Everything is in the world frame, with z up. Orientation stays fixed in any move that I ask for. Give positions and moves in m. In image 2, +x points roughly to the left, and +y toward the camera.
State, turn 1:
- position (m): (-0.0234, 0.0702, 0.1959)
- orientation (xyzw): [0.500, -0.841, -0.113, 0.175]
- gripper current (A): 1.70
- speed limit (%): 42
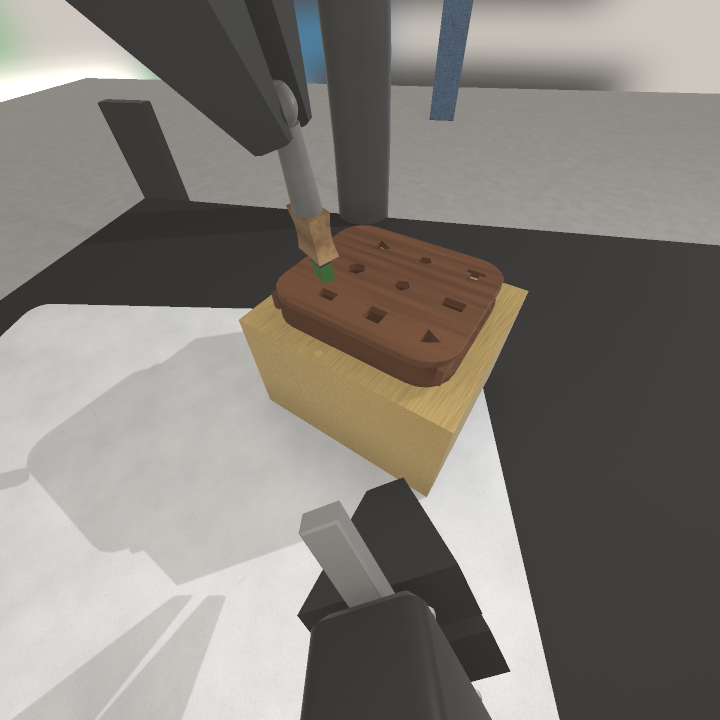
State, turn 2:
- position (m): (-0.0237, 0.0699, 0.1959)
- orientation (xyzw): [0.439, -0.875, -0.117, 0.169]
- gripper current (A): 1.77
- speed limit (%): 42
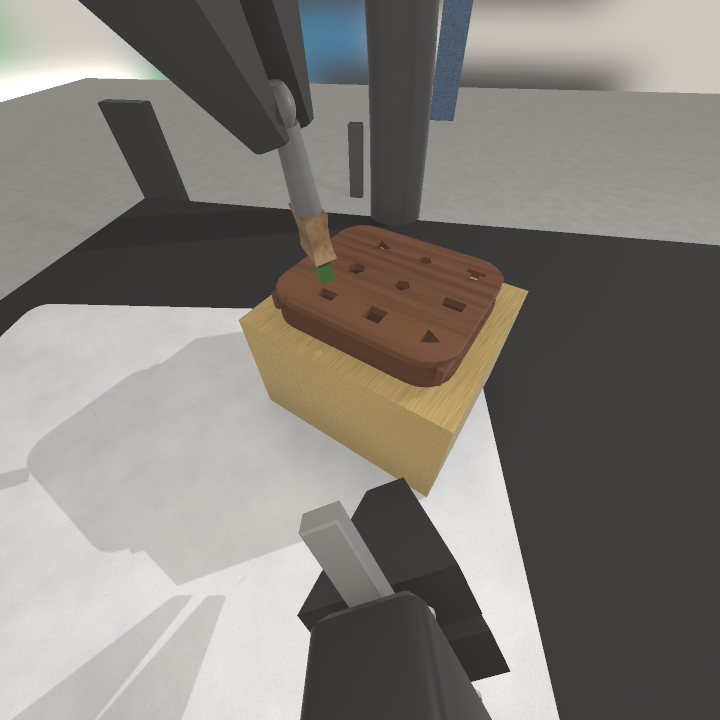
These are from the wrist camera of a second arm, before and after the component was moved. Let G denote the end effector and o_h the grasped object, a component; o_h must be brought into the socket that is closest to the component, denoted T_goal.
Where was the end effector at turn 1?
(-0.0234, 0.0702, 0.1959)
